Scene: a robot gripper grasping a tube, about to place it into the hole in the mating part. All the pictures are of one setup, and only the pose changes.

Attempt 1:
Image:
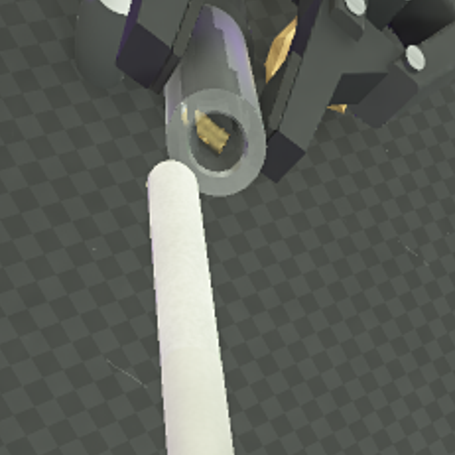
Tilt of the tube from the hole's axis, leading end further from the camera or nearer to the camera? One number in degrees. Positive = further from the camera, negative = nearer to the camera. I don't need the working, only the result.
-6
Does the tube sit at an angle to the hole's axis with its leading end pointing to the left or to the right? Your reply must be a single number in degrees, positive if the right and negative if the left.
-2
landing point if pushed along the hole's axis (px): (171, 168)

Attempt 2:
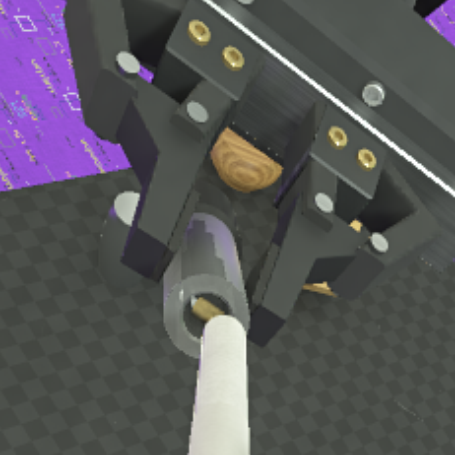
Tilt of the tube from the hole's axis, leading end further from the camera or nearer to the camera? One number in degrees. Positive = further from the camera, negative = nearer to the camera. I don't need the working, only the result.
5
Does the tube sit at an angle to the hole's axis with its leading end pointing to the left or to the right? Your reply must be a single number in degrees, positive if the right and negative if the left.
3
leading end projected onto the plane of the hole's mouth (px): (223, 328)

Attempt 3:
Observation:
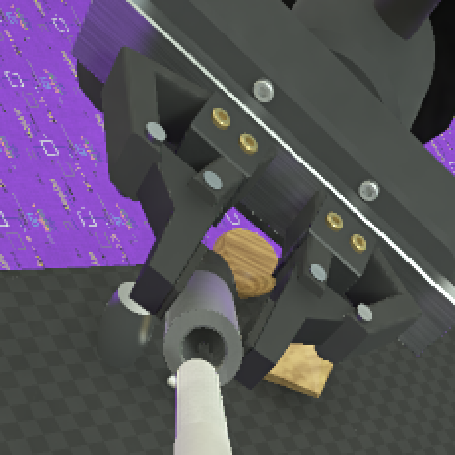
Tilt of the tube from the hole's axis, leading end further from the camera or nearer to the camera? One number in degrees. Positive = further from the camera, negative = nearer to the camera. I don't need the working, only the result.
4
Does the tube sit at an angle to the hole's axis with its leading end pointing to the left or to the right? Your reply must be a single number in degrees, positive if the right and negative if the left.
-1
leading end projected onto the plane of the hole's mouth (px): (196, 359)

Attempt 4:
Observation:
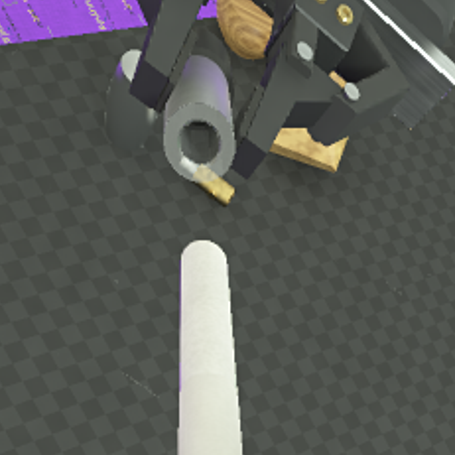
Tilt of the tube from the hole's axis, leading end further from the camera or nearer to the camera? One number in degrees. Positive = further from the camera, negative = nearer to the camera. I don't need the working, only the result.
0
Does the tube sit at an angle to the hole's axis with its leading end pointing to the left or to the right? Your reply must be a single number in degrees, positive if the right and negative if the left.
0
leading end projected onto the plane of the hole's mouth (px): (199, 144)

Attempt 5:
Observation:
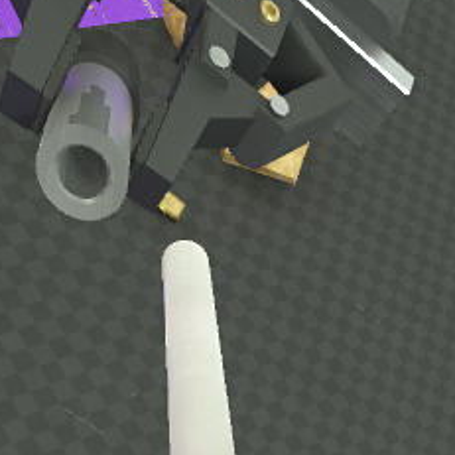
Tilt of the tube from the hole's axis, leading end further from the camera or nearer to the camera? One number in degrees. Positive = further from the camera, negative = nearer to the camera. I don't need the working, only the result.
0
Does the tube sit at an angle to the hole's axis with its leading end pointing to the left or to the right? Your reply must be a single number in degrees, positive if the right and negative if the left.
-1
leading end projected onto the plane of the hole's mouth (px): (183, 216)

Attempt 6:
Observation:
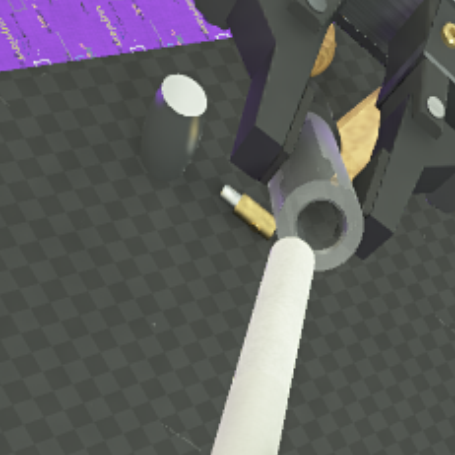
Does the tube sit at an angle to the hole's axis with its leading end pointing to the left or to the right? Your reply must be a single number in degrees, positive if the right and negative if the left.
11
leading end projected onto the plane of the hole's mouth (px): (287, 232)

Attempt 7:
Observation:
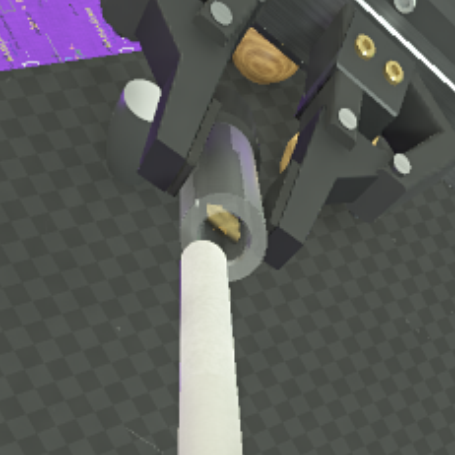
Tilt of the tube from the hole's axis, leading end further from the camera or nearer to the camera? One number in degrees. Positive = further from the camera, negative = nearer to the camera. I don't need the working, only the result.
0
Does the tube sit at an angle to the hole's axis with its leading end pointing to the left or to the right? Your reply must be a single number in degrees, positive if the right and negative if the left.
0
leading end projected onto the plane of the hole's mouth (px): (202, 234)

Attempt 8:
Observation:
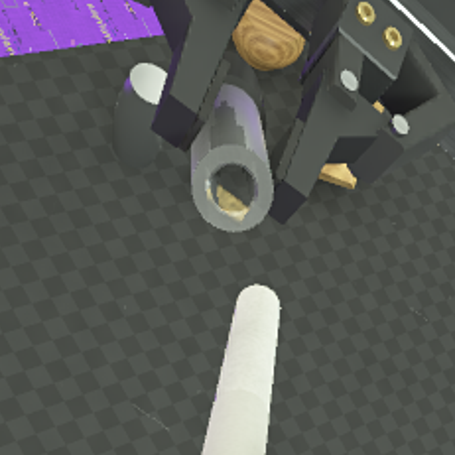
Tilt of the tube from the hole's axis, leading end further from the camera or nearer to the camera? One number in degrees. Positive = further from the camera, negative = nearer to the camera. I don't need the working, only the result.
7
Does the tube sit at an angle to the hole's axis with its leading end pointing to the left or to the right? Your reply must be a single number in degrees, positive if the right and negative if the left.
6
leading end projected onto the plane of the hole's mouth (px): (250, 240)
